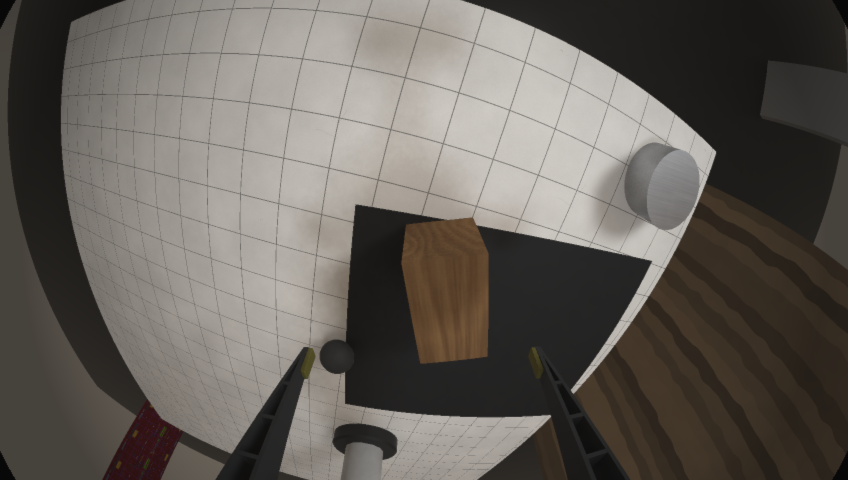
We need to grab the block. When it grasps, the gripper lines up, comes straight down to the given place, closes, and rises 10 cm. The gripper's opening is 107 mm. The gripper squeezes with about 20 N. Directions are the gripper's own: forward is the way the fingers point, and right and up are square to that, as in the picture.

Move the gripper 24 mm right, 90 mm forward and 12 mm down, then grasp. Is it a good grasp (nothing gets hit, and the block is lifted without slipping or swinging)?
Yes.

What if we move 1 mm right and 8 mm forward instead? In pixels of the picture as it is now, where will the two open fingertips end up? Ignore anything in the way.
(321, 341) and (527, 340)

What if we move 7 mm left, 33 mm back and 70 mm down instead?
(320, 462) and (500, 465)
